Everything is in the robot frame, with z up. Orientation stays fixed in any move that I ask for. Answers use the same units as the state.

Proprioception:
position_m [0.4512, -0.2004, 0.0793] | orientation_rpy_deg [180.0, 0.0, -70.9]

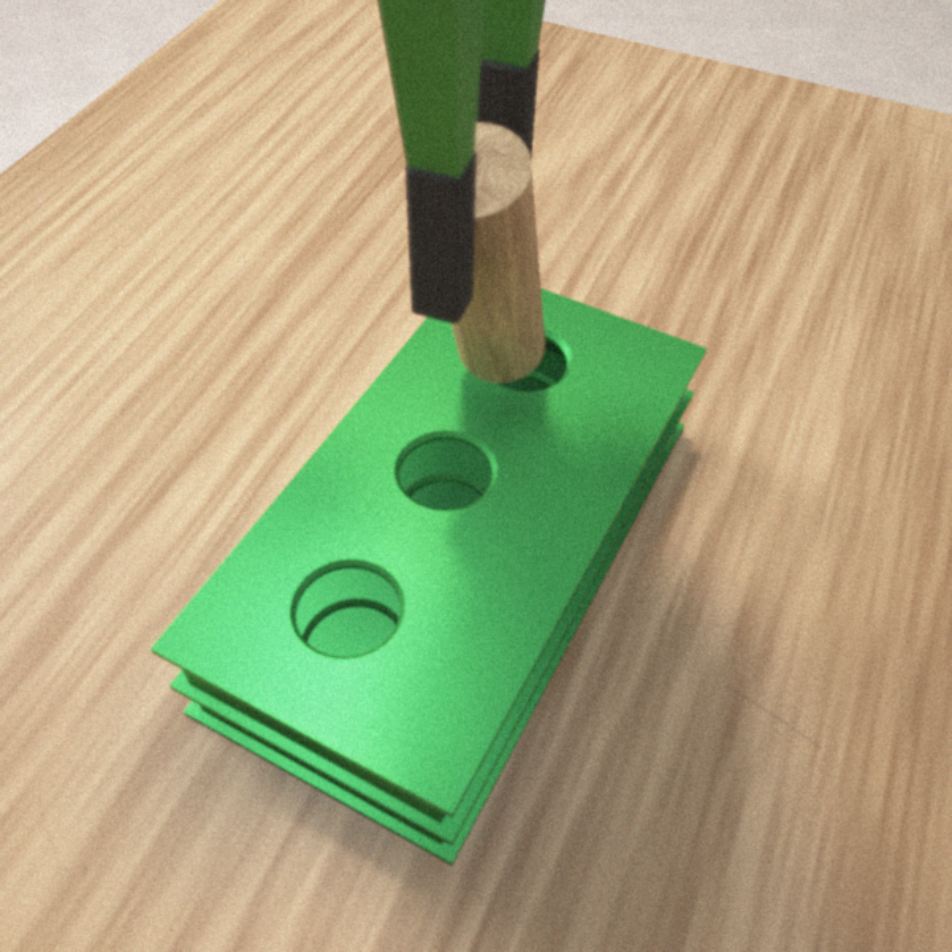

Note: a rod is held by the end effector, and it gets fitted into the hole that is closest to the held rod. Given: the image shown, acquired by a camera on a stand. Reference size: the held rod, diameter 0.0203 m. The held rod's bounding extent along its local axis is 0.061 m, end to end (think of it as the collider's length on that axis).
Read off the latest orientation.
[180.0, 0.0, -70.9]
